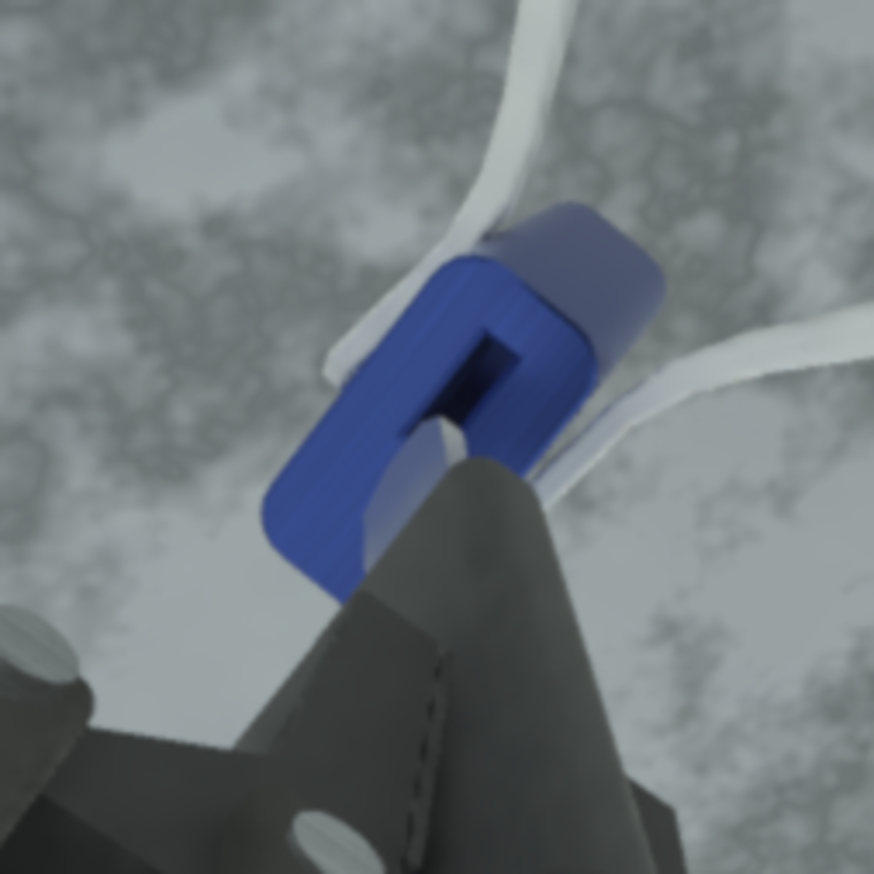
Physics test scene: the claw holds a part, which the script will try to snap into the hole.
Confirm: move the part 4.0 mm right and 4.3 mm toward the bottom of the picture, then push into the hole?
No. That move goes the wrong way. Tilt the part's tail end 15° left and 4° toward the top of the picture, pivoting on its tip. Move the part 4.0 mm right and 4.3 mm toward the top of the picture. Then push it straight in.
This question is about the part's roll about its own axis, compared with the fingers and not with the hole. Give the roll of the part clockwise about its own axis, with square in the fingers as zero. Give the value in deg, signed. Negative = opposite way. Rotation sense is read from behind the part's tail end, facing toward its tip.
0
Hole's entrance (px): (458, 398)
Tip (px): (409, 448)
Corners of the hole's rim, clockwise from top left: (482, 335), (513, 359), (433, 460), (403, 436)
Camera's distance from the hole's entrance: 18.9 cm
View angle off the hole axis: 16°
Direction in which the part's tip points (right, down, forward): [-0.12, -0.28, 0.95]
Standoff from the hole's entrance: 2.4 mm
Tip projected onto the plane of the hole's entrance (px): (415, 443)
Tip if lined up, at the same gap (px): (452, 403)
